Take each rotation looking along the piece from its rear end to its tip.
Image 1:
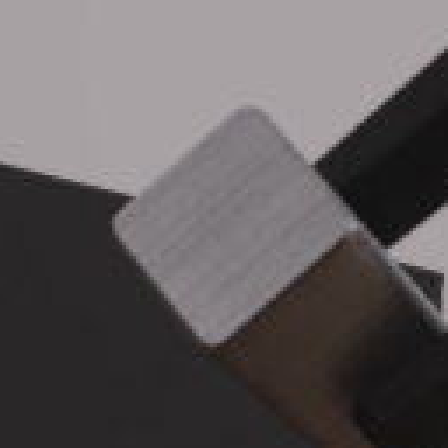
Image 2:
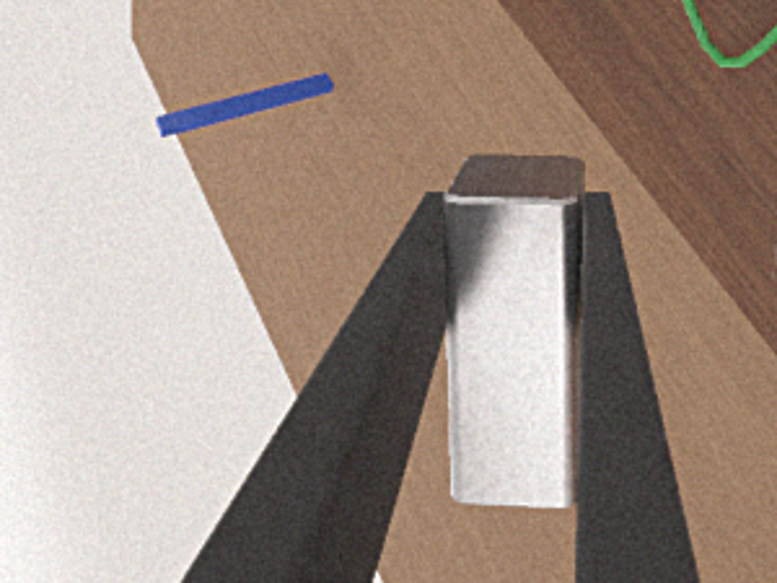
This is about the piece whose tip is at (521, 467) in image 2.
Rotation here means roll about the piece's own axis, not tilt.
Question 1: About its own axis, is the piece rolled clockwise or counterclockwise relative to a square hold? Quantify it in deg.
4° clockwise
